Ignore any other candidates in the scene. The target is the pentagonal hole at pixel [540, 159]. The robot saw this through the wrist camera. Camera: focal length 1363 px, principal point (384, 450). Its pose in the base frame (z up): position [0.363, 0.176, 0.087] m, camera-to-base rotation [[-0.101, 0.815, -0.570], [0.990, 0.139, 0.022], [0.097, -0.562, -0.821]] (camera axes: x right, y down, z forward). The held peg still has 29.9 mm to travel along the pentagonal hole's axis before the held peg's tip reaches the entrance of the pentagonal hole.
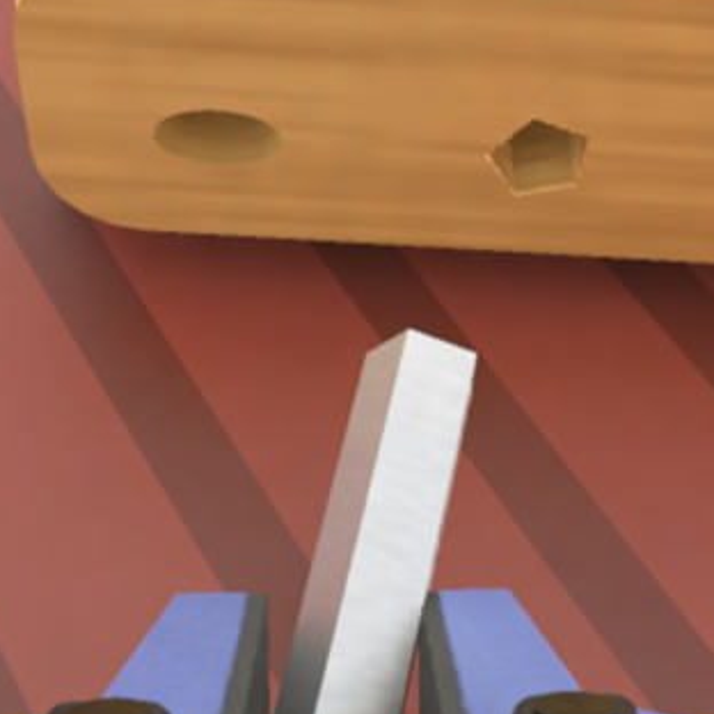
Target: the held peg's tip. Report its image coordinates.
(425, 364)
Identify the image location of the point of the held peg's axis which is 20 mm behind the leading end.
(375, 577)
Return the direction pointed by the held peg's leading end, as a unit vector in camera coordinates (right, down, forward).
[0.21, -0.86, 0.47]
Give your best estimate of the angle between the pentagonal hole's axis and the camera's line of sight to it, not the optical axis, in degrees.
44
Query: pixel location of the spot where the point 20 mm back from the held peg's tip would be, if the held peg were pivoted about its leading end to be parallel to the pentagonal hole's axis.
(433, 572)
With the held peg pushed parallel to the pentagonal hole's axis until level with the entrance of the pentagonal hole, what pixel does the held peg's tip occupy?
(416, 120)
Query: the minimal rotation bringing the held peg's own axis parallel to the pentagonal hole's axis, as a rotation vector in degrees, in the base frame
[1, -6, 12]
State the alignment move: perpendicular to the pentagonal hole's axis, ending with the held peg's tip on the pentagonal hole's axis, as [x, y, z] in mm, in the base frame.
[-1.5, 12.9, -4.0]
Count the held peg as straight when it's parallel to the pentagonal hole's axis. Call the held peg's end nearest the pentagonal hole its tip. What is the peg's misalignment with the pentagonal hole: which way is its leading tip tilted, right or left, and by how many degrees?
Right, 13 degrees
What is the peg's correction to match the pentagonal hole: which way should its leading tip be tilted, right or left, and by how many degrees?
Left, 13 degrees
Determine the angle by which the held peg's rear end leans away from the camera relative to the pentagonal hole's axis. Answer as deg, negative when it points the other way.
4
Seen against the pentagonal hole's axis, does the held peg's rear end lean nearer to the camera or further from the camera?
further
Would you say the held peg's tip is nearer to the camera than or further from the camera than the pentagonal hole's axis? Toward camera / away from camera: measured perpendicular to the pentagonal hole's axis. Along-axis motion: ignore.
nearer
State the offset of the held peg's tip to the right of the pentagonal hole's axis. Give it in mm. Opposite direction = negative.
-11.8
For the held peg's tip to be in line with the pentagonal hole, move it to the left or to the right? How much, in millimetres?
11.8 mm right
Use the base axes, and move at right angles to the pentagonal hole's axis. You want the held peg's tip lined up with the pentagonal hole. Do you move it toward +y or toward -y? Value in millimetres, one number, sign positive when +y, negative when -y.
12.9
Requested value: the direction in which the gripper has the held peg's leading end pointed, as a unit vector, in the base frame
[-0.99, 0.10, 0.11]
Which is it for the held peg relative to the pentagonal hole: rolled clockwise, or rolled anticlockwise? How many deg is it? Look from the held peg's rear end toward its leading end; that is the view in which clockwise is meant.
5° anticlockwise
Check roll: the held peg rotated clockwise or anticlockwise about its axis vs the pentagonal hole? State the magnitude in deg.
5° anticlockwise
